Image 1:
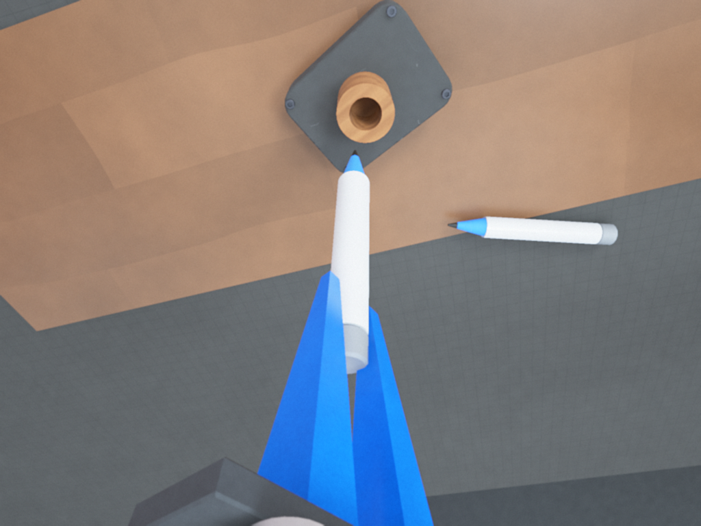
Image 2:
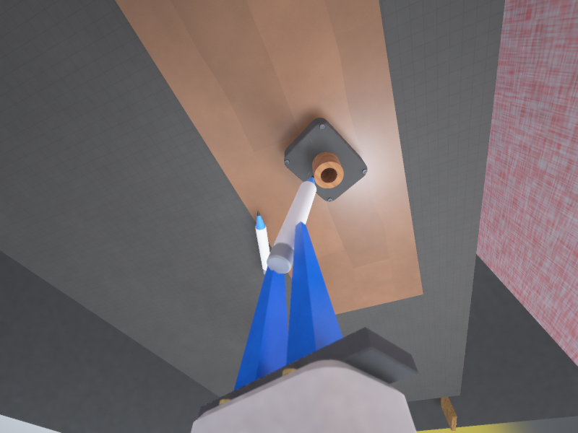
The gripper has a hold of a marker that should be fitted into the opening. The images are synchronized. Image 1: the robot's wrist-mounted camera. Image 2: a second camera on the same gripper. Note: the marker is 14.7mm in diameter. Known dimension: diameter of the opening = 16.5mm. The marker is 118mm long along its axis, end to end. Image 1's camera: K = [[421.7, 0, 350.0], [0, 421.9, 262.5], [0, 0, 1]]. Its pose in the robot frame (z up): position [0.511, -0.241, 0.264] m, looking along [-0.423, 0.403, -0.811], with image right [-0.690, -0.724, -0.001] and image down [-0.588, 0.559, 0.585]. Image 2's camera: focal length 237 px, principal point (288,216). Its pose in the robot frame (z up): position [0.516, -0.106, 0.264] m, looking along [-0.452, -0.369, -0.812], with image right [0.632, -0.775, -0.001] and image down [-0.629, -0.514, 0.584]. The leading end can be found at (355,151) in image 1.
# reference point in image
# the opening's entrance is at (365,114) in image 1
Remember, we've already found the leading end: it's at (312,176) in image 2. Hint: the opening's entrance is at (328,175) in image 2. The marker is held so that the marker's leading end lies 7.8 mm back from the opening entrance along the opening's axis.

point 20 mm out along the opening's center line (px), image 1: (366,127)
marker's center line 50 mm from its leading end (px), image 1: (352,219)
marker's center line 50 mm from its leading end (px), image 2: (302,203)
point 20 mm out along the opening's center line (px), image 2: (331,185)
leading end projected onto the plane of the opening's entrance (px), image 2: (312,172)
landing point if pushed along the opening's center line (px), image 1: (354,145)
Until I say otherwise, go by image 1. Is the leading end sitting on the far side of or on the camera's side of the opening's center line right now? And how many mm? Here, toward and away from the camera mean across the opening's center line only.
far side, 16 mm
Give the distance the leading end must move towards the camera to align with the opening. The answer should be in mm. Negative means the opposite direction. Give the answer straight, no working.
16
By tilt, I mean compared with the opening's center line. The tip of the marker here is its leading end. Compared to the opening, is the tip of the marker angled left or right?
Right.
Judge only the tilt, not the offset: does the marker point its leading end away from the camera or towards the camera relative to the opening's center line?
towards
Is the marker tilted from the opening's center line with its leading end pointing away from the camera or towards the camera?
towards
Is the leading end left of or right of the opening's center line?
left
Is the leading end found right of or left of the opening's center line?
left
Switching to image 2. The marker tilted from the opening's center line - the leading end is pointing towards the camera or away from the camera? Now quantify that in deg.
away, 4 degrees
